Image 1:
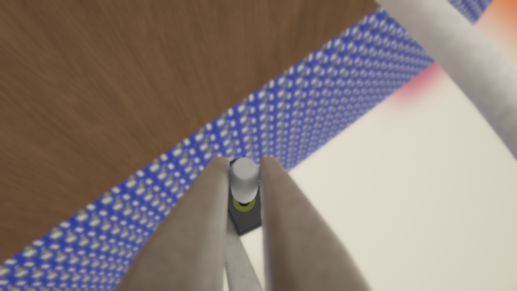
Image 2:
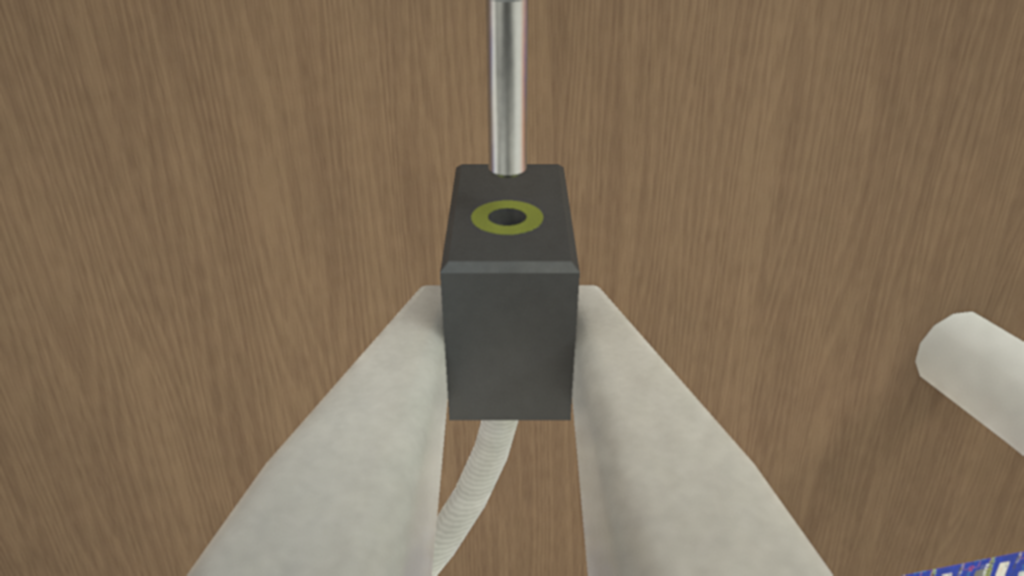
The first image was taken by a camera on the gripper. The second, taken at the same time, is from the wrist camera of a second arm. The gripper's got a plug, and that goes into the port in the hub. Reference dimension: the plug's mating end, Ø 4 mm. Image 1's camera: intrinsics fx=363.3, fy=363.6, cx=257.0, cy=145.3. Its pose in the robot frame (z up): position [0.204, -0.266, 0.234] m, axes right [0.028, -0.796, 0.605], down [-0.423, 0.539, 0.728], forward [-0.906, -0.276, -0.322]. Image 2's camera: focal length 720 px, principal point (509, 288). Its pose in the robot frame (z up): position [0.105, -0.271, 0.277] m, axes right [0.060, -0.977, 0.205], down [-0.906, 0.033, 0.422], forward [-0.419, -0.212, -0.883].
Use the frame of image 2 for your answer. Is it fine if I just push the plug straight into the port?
Yes. It's lined up and straight, so guide it straight in.
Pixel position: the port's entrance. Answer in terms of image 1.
(244, 200)
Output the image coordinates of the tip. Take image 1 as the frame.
(244, 198)
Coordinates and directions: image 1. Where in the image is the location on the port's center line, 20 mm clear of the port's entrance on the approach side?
(244, 191)
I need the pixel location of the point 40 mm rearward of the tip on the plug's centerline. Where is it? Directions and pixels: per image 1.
(244, 175)
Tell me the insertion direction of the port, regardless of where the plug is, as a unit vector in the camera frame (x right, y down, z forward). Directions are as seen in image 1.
[-0.04, 0.27, 0.96]
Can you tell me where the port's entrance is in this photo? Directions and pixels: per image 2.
(507, 217)
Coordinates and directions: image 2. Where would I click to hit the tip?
(507, 172)
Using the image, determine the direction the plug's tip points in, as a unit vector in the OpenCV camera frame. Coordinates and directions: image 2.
[0.00, 0.84, 0.55]
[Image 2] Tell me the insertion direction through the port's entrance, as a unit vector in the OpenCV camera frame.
[0.00, 0.84, 0.55]
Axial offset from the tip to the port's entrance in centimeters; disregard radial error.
0.53 cm
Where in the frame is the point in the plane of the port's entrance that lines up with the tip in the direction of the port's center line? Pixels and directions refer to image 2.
(507, 217)
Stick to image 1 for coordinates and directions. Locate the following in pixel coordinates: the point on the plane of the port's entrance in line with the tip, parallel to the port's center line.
(244, 200)
